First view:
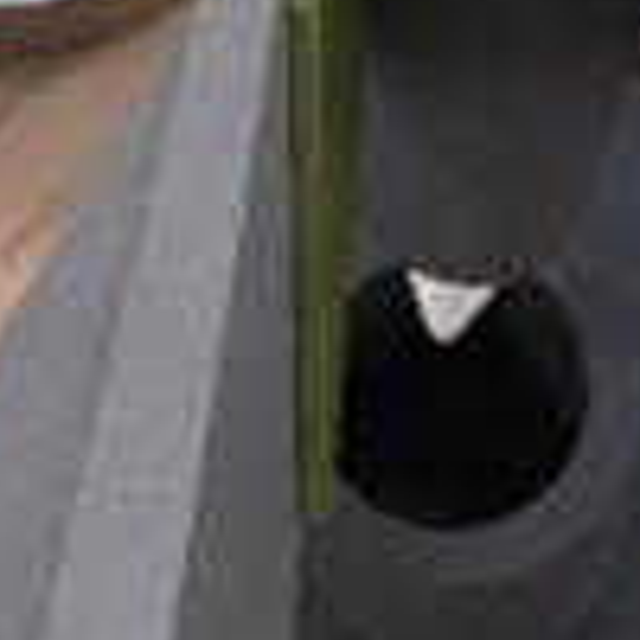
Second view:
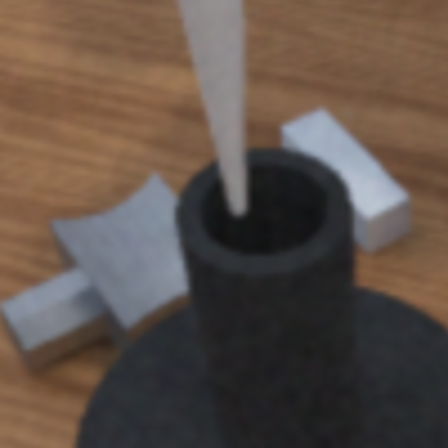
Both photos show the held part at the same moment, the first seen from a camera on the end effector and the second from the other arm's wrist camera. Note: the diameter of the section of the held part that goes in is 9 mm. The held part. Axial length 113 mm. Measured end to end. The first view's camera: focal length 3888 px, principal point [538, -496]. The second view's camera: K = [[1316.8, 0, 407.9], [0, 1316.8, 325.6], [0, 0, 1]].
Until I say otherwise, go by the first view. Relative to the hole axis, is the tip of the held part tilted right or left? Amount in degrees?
left, 3°

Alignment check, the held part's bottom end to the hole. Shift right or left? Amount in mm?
0 mm

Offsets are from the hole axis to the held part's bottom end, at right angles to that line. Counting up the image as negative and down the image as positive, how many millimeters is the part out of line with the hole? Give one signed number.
-3 mm
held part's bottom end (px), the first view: [445, 323]
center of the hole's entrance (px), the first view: [450, 387]
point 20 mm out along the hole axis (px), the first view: [444, 322]
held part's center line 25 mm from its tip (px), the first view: [459, 240]
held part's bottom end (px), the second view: [238, 209]
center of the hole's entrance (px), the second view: [264, 208]
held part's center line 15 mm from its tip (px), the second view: [226, 114]
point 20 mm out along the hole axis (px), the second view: [250, 86]
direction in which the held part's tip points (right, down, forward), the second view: [0.00, 0.67, 0.74]
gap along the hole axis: 2 mm
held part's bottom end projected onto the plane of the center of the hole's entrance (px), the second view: [239, 218]
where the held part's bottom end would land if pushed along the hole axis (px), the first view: [445, 328]
